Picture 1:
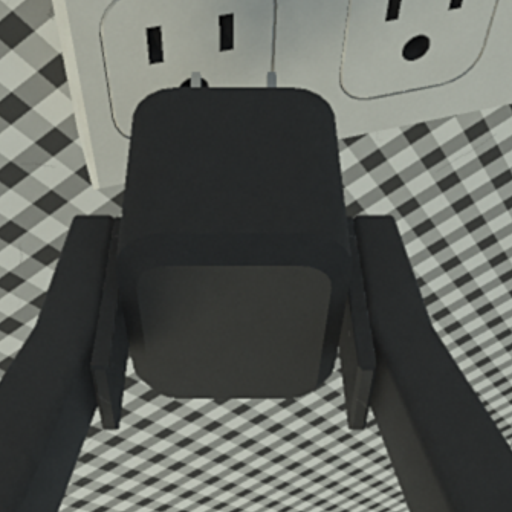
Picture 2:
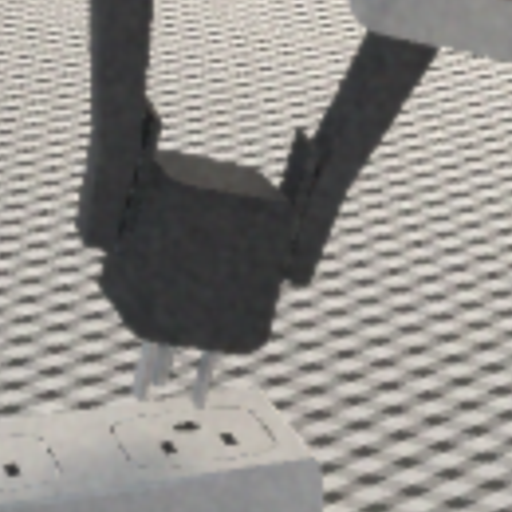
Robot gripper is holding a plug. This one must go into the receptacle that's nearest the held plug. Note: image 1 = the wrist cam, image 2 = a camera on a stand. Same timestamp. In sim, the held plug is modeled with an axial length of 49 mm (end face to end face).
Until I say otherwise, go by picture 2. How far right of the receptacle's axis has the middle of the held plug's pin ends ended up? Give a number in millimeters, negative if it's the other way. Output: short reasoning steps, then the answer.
Tip at (161, 393), receptacle at (192, 435)
Gap along the axis ≈ 8.8 mm
Pushed straight in, it lands at (164, 432)
Its miss has a component of 28.5 px left
Scale that way ≈ 4.87 px/mm
Offset = 28.5 / 4.87 = 5.9 mm
=> -5.9
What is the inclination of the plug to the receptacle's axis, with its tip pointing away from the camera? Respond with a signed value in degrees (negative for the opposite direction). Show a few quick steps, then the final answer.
If it were straight, the plug would be seen about 71° from end-on
It's seen about 74° from end-on
Its rear end leans 74 - 71 = 3° away from the camera, so its tip points towards the camera
=> -3
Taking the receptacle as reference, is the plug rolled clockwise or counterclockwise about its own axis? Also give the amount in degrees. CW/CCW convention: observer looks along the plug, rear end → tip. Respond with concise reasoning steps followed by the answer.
Across its tip, its midline runs from (128, 388) to (194, 398)
Matched to the receptacle, that would run from (128, 388) to (194, 398)
So it's rolled about 0°
=> 0°
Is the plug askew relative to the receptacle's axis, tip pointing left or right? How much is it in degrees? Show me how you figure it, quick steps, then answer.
Tip at (161, 393)
30 mm back along its center line: (195, 260)
If it were straight, that would be at (153, 258)
The difference has a component of 41.5 px right
At about 4.94 px/mm, that's 41.5 / 4.94 = 8.4 mm
Its rear end leans asin(8.4 / 30) = 16° that way, so its tip points left
=> Left, 16°
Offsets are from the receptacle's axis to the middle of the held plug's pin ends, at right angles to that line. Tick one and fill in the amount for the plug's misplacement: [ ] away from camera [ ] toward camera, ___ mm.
Away from camera, 3.3 mm
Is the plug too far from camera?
Yes
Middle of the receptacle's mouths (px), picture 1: (192, 63)
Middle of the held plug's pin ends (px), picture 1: (233, 109)
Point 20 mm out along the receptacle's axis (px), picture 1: (223, 137)
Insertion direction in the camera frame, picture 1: [-0.28, -0.76, 0.58]
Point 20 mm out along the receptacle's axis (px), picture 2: (187, 346)
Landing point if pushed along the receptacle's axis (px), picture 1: (220, 78)
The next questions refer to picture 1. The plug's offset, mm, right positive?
3.5 mm
